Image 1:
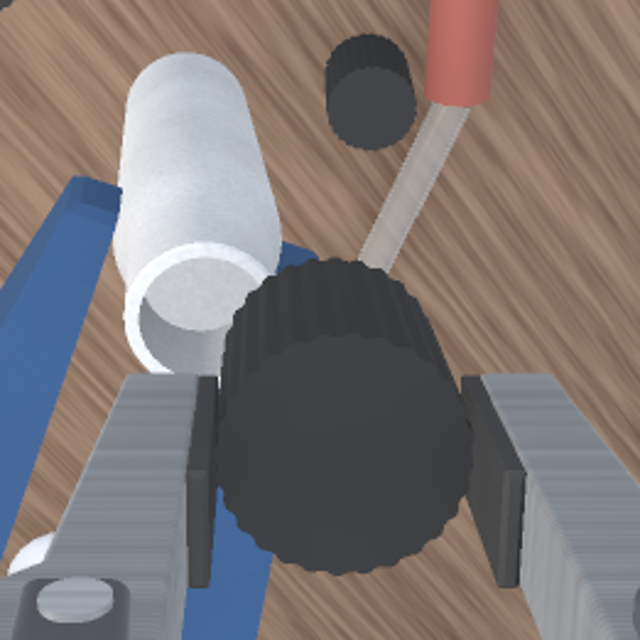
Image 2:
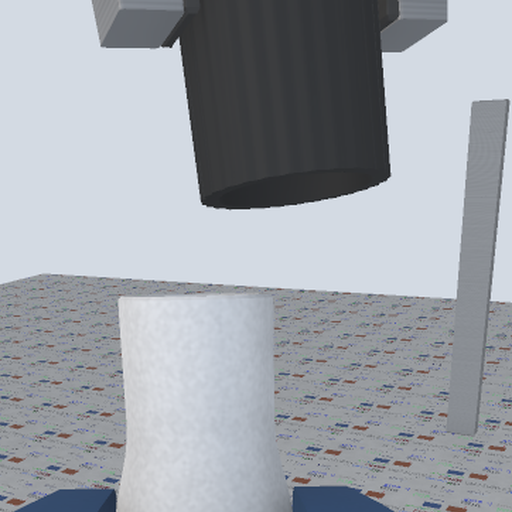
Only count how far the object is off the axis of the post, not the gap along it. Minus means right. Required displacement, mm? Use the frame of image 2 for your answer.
12.7 mm
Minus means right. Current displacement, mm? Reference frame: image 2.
-12.7 mm
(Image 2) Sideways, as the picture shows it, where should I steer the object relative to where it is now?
Further left
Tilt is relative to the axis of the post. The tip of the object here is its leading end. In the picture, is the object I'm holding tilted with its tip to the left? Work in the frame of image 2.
No
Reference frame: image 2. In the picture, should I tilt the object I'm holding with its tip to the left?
Yes
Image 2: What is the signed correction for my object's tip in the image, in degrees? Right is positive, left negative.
-6.0°
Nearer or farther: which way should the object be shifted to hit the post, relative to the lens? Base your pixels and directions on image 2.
Nearer
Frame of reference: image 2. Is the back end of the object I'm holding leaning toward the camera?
No.
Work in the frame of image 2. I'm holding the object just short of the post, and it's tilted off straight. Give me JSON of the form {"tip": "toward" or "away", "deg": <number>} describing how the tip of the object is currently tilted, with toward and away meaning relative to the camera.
{"tip": "toward", "deg": 3.2}
